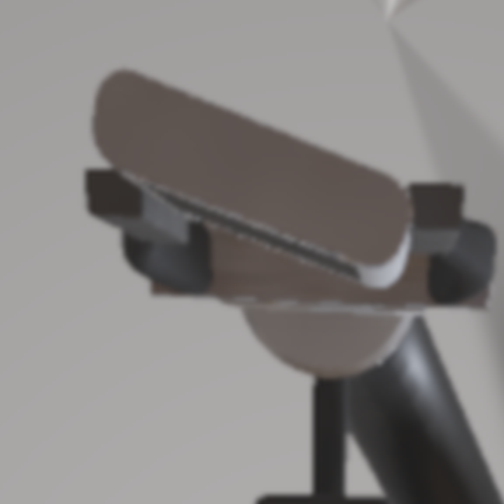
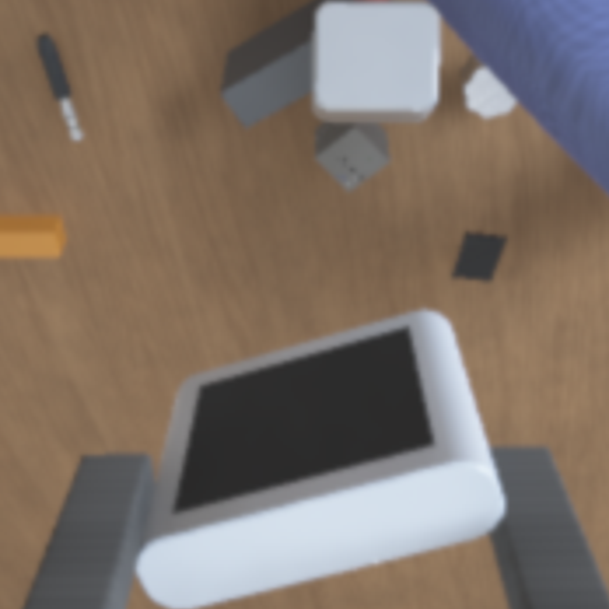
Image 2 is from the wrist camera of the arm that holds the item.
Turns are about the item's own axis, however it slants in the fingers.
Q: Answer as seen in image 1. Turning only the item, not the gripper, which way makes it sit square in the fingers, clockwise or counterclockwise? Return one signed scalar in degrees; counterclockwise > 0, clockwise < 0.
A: 17
